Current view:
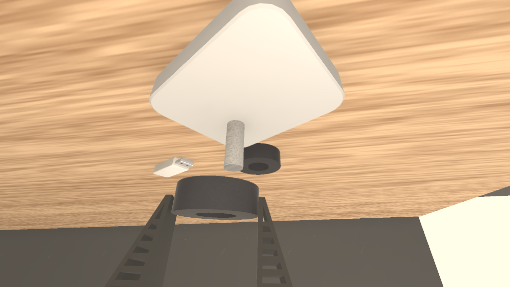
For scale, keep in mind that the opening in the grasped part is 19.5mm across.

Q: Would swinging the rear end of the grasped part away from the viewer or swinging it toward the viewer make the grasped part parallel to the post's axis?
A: Toward
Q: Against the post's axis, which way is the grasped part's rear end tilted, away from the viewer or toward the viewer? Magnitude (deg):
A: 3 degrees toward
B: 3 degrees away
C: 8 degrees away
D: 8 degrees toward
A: B
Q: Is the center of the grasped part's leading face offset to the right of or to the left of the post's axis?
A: Left
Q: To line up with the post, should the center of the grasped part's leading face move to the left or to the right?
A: Right
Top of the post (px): (233, 168)
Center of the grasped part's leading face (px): (219, 186)
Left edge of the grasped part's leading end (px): (177, 184)
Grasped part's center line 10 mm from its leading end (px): (217, 207)
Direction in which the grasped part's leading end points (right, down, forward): [0.02, -0.90, 0.44]
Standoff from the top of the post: 11 mm
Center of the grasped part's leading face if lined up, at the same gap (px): (232, 188)
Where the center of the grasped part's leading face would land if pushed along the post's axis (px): (221, 166)
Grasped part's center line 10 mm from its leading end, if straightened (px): (217, 207)
